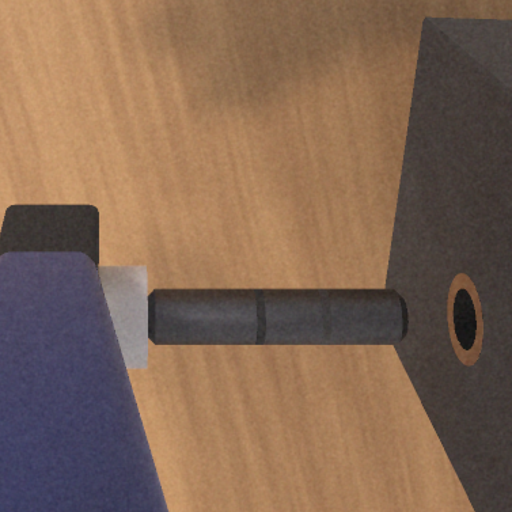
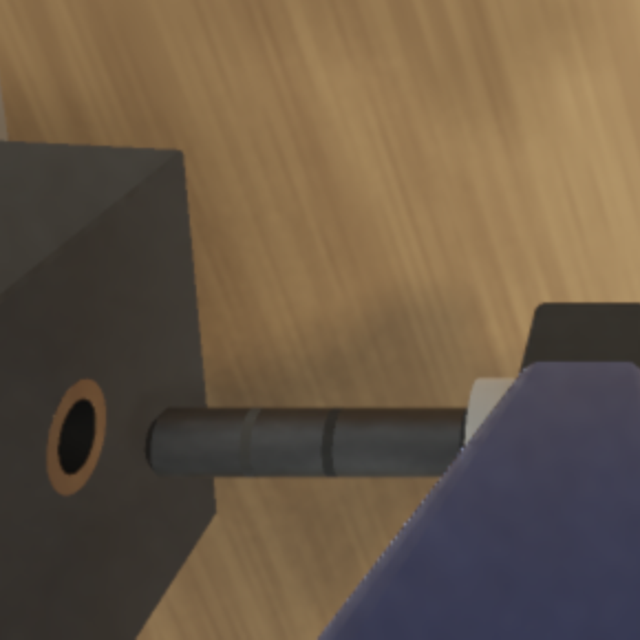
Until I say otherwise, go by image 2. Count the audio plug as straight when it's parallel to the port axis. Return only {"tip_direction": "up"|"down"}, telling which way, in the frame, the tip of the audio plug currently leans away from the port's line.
{"tip_direction": "down"}
